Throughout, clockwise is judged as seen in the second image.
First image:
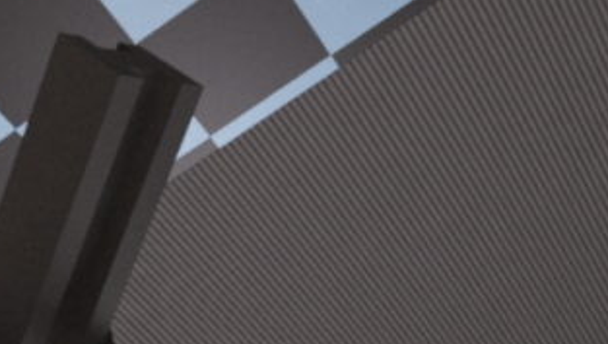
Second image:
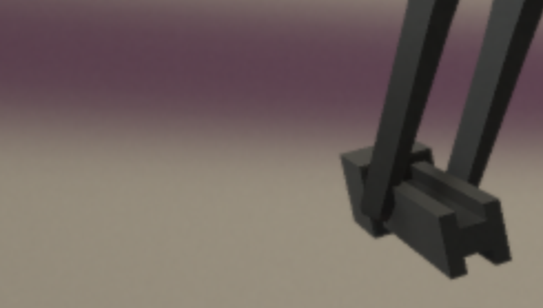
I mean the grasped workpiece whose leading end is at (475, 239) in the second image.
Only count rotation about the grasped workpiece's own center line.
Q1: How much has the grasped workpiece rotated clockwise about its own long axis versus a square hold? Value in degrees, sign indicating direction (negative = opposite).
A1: -32
